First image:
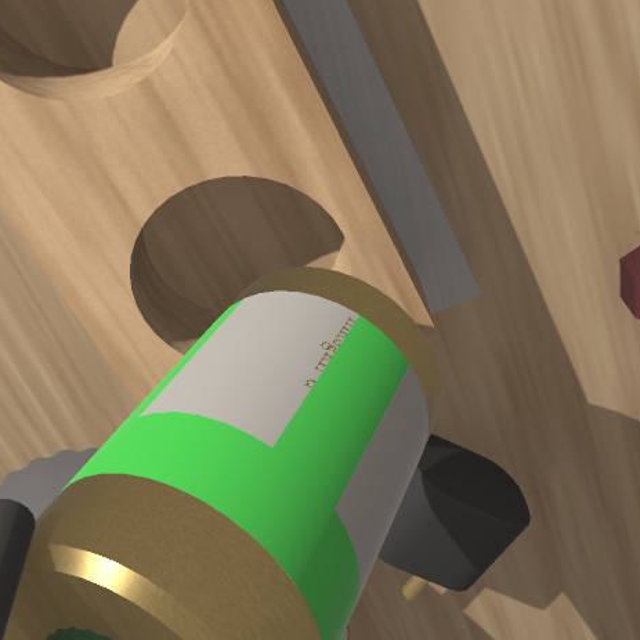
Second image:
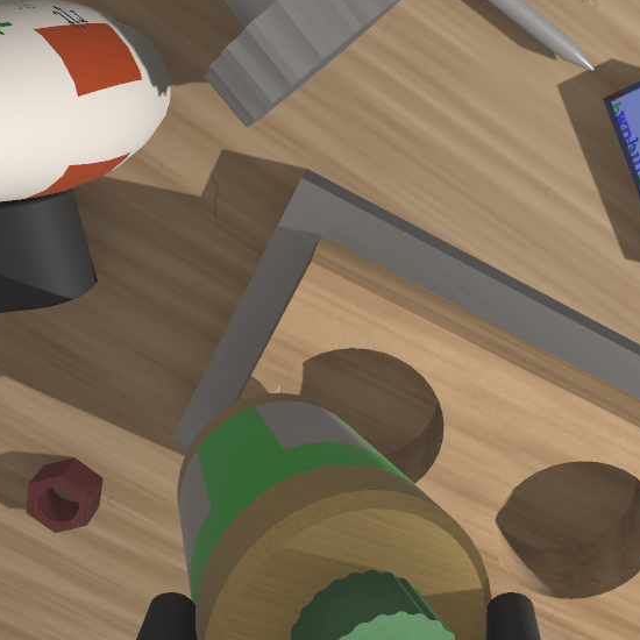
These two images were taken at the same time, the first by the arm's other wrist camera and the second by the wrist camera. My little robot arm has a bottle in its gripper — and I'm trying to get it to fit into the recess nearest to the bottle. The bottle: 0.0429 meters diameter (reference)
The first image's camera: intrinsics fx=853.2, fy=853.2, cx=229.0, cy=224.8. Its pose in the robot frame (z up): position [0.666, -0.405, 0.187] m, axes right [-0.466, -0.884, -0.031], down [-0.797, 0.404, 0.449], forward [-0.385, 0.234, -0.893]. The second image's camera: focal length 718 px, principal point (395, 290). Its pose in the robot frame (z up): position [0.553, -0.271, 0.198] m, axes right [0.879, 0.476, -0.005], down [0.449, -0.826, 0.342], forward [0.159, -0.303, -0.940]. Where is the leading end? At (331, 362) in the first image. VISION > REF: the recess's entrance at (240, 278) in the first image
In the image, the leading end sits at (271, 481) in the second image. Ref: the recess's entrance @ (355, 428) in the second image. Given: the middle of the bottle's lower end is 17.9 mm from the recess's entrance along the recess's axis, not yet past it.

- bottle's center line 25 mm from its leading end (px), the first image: (277, 445)
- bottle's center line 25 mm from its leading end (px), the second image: (292, 519)
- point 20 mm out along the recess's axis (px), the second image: (350, 473)
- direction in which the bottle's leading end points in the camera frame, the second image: [-0.33, -0.06, 0.94]
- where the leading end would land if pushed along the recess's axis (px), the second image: (283, 440)
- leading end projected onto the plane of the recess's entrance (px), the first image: (325, 311)
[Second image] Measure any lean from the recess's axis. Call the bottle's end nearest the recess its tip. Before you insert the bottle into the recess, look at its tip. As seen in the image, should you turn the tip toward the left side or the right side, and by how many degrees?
The right side, 16 degrees
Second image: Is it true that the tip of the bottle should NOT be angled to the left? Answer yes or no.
yes
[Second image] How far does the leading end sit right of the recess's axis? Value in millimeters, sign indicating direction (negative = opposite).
-17.7
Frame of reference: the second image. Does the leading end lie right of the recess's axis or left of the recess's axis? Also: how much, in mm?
17.7 mm left
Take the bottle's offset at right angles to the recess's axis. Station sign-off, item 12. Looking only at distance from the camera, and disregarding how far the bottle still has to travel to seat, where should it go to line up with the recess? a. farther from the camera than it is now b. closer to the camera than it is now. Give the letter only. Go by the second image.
b
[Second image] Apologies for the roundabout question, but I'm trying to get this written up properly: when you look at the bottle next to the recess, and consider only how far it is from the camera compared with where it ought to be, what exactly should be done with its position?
Move it closer to the camera
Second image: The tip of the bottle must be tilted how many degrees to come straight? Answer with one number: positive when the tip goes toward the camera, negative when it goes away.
+20°
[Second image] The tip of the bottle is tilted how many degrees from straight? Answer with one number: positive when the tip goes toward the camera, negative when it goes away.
-20°
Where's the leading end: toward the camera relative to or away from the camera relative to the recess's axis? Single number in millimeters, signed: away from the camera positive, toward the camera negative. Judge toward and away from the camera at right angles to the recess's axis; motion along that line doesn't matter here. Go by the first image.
8.8
